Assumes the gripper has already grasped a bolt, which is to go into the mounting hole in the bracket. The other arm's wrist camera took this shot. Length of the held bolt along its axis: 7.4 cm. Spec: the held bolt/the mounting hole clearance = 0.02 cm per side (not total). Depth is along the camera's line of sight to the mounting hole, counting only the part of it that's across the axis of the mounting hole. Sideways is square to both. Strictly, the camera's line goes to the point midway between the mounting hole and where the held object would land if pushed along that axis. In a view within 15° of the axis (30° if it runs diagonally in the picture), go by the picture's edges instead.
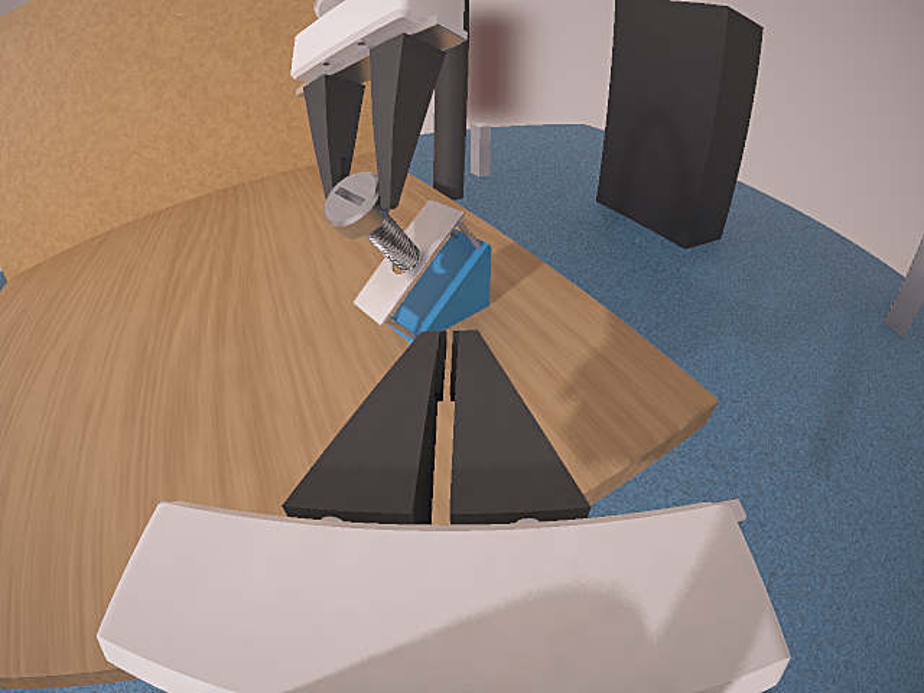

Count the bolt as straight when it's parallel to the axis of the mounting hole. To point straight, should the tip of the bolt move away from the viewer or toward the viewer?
toward
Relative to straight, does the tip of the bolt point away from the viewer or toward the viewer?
away
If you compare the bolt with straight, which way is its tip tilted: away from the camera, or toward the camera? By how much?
Away from the camera, 7 degrees
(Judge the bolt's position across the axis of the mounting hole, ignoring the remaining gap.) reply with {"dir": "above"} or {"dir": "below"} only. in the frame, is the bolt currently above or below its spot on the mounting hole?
{"dir": "above"}
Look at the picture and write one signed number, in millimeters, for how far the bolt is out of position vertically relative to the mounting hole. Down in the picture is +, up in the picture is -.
-3.4 mm
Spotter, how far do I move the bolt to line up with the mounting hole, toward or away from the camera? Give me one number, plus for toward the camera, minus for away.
-4.3 mm
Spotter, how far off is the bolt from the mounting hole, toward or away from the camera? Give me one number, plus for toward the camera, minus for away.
+4.3 mm
